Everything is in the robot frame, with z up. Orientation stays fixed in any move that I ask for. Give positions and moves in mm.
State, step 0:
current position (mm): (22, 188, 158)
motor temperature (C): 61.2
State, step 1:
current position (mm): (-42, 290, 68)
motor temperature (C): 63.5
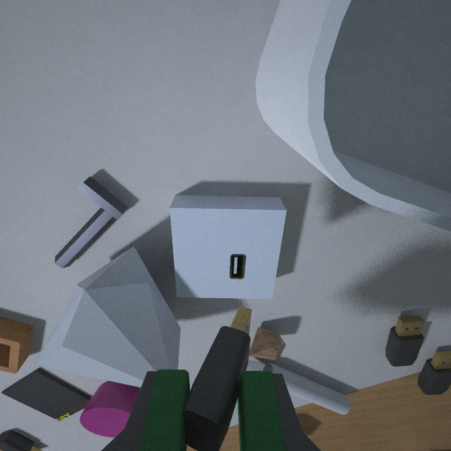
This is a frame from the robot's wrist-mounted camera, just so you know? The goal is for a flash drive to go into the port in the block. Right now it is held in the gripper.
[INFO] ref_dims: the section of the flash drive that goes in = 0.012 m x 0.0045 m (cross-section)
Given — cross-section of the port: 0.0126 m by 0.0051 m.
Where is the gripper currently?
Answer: (-42, 290, 68)

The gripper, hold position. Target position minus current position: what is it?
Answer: (0, 0, 0)

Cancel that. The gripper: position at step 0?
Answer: (22, 188, 158)
